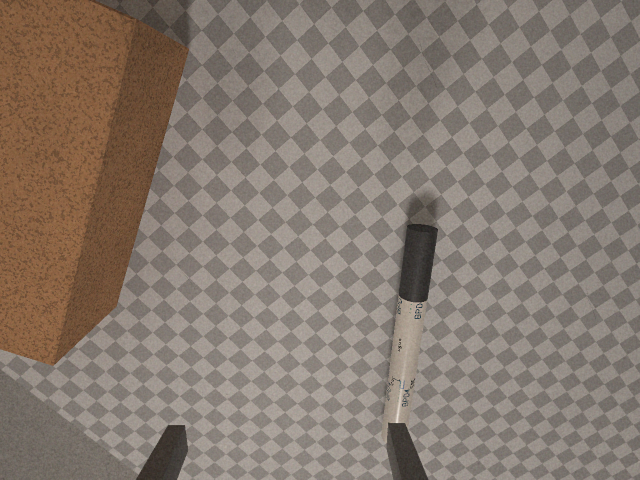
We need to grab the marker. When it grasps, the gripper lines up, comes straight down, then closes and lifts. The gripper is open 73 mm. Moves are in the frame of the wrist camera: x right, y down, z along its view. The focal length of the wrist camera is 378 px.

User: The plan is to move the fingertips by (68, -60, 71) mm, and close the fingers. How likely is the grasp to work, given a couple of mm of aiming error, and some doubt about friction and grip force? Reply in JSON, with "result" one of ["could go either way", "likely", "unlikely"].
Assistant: {"result": "likely"}

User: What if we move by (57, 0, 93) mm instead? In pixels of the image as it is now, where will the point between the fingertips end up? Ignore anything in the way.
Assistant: (394, 357)

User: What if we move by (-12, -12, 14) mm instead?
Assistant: (261, 389)
